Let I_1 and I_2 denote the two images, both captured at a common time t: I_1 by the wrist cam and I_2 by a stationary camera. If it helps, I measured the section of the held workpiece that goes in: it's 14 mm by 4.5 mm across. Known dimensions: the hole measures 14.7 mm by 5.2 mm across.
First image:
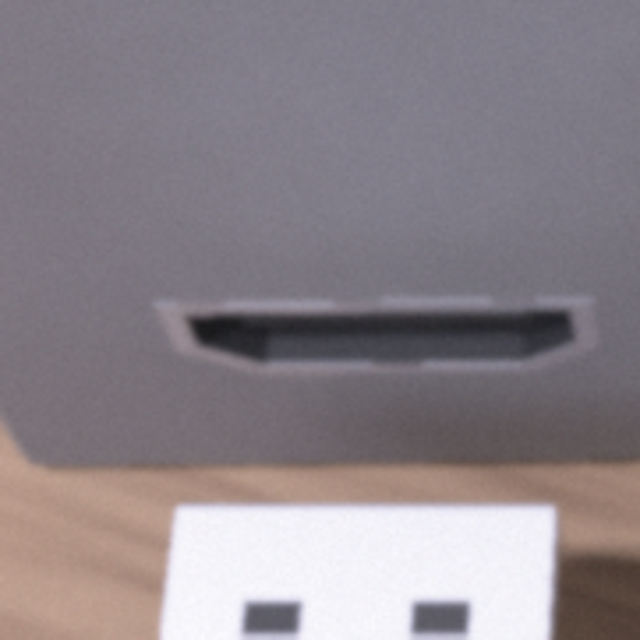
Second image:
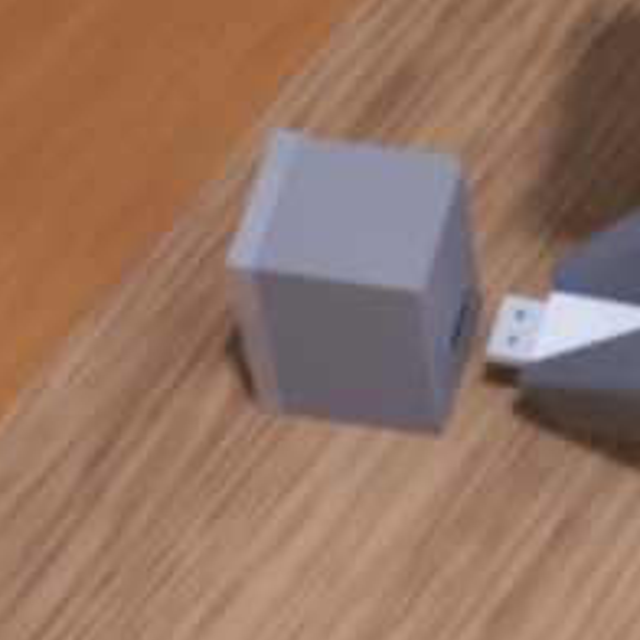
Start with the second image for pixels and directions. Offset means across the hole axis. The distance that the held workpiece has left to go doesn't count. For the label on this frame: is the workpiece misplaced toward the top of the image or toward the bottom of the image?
Bottom
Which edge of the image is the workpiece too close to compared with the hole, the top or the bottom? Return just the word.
bottom
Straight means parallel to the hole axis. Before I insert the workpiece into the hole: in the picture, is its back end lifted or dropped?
Dropped
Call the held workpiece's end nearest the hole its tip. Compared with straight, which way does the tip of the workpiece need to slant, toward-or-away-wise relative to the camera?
Away from the camera
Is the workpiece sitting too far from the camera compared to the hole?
Yes
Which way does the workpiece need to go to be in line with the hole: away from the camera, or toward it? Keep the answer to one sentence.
It needs to go toward the camera.
